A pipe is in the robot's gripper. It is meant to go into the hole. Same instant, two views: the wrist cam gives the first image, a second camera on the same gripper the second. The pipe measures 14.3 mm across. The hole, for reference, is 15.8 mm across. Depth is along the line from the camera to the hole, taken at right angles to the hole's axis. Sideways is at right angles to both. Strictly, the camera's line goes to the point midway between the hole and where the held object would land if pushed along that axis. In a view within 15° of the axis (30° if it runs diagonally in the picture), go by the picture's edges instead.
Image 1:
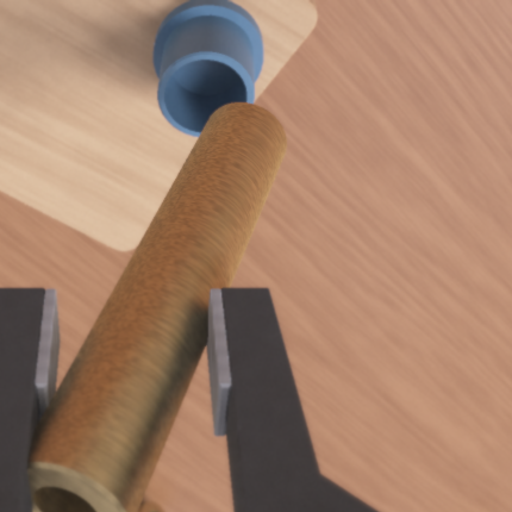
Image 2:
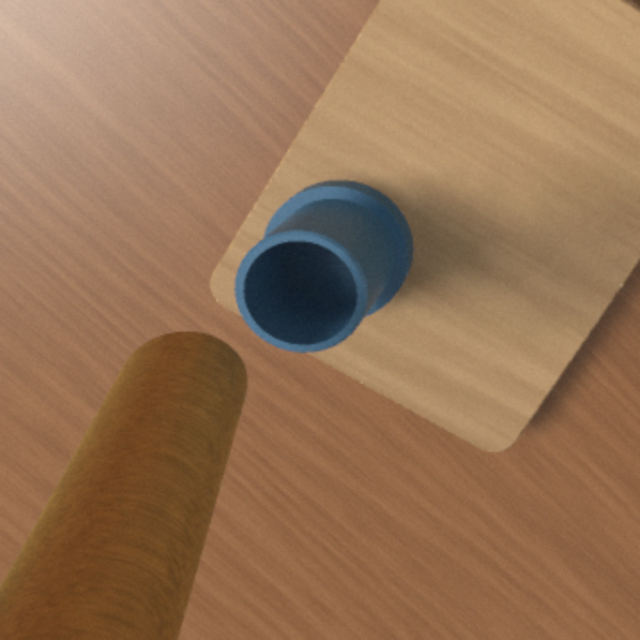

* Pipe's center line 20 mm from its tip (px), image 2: [146, 477]
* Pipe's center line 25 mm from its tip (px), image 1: [203, 226]
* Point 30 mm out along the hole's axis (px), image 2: [206, 397]
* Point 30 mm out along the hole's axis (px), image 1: [199, 190]
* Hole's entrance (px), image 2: [300, 293]

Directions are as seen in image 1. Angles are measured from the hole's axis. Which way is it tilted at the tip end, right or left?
right
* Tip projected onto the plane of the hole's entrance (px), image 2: [250, 317]

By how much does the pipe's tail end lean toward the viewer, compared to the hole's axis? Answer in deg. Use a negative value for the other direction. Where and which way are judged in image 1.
1
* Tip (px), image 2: [183, 385]
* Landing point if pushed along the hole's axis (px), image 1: [244, 80]
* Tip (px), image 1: [245, 140]
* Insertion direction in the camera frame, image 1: [0.09, -0.67, 0.74]

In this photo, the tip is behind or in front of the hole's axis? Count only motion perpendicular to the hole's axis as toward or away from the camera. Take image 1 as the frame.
In front
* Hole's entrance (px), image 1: [205, 97]

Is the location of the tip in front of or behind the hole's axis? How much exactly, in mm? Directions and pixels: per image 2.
7.6 mm behind

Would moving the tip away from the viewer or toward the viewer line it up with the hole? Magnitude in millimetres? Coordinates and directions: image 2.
7.6 mm toward
